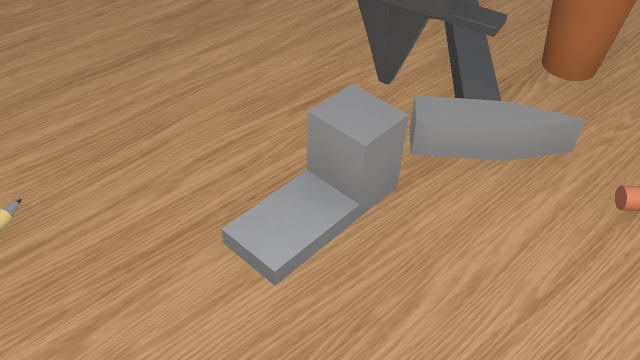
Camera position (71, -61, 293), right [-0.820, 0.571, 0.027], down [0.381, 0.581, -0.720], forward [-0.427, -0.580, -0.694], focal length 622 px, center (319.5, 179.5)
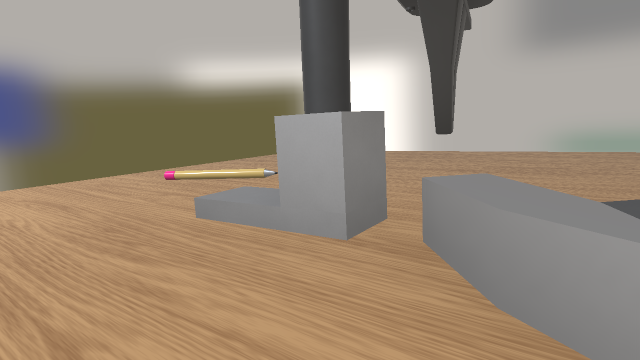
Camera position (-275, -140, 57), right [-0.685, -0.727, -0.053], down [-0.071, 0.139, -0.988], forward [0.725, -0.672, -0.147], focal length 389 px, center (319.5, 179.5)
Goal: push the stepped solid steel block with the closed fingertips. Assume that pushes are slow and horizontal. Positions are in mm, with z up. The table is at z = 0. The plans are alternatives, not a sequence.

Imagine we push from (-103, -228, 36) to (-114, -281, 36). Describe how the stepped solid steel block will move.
It slides, and turns counterclockwise by about 10° (seen from above).

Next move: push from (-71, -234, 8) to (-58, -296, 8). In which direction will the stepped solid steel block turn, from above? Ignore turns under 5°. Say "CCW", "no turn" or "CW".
CW

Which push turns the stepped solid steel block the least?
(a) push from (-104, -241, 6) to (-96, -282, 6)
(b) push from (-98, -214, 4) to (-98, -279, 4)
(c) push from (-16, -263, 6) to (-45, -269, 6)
(c)

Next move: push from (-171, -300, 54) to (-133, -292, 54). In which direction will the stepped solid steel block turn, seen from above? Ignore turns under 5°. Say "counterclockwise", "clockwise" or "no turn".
no turn
